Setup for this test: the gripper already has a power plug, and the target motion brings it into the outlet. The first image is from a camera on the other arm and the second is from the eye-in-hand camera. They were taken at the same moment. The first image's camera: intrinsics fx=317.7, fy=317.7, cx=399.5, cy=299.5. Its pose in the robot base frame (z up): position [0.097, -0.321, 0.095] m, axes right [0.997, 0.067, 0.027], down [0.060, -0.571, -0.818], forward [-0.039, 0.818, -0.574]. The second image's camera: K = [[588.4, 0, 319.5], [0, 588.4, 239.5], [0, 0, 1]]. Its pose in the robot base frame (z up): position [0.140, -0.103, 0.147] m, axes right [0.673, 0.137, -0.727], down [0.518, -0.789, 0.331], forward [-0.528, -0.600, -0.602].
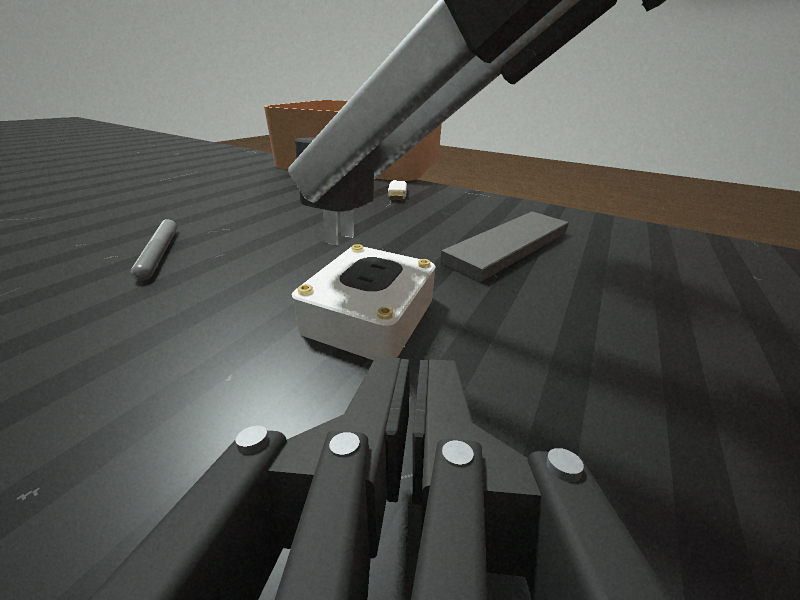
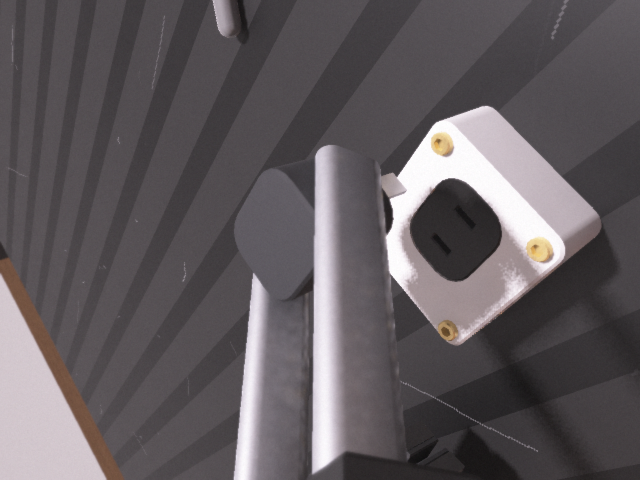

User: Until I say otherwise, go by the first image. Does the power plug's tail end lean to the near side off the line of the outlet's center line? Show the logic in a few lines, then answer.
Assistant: If it were straight, the power plug would be seen about 66° from end-on
It's seen about 71° from end-on
Its tail end leans 71 - 66 = 5° to the far side, so its tip points to the near side
So: no
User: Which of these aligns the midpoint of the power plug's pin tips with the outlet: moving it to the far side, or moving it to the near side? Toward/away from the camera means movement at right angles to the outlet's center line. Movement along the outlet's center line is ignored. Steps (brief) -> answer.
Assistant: The first image: tip at (339, 240), outlet at (372, 272)
The second image: tip at (387, 197), outlet at (452, 231)
Let g be the gap along the axis, d the offset away from the first image's camera, and s the offset to the right in the first image
s ≈ -13.8 mm
In the first image it looks 15.2 mm out along the axis: 0.86 g + 0.5 d + 0.03 s = 15.2
In the second image it looks 10.7 mm out along the axis: 0.66 g - 0.52 d - 0.54 s = 10.7
Solving: g = 12.5 mm, d = 9.7 mm
So: near side
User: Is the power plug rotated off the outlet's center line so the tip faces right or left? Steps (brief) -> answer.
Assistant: Tip at (339, 240)
20 mm back along its center line: (338, 195)
If it were straight, that would be at (335, 196)
The difference has a component of 2.2 px right
At about 2.39 px/mm, that's 2.2 / 2.39 = 0.9 mm
Its tail end leans asin(0.9 / 20) = 3° that way, so its tip points left
So: left
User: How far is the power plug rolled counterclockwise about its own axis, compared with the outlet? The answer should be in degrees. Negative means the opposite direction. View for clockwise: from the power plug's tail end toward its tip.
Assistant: -2
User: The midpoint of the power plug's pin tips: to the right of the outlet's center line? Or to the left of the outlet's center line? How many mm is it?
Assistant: 13.8 mm left
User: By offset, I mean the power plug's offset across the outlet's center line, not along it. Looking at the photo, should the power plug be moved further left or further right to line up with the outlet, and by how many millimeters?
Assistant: Further right, 13.8 mm
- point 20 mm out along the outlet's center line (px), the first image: (370, 232)
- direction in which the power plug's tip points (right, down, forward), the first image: [-0.06, 0.87, 0.50]
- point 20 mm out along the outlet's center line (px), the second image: (406, 256)
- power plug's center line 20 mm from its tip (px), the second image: (337, 215)
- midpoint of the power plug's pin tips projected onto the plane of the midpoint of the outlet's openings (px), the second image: (415, 185)
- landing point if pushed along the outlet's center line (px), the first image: (341, 264)
